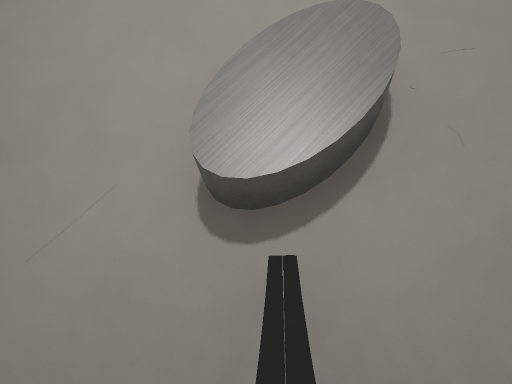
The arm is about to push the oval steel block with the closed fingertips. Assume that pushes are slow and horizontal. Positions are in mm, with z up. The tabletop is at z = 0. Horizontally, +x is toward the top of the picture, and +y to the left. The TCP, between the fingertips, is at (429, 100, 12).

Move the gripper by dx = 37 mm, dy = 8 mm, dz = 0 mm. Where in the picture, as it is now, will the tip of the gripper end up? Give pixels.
(256, 168)

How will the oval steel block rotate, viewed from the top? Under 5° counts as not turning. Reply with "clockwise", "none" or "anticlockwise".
clockwise
